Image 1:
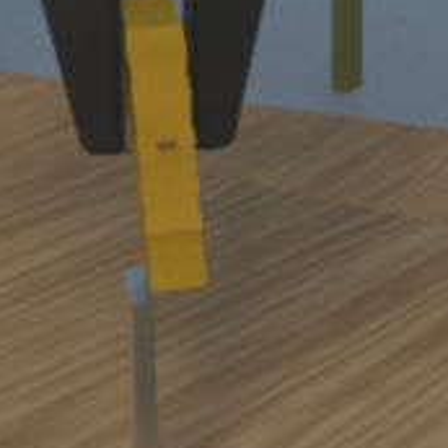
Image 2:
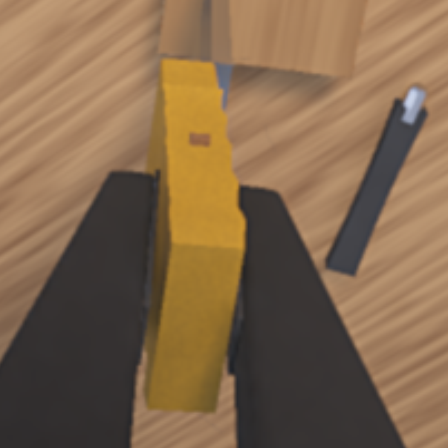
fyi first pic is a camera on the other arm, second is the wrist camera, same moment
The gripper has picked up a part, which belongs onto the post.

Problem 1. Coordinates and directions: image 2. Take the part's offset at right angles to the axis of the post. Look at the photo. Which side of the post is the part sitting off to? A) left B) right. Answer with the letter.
A

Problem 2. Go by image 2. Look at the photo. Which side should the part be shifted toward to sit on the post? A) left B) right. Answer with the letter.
B

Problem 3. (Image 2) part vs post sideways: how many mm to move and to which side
5.3 mm, right

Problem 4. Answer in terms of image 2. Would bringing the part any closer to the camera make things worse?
No

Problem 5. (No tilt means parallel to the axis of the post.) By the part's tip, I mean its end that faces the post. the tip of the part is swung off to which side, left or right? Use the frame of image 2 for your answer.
left

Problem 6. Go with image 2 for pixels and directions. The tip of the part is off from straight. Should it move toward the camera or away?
toward
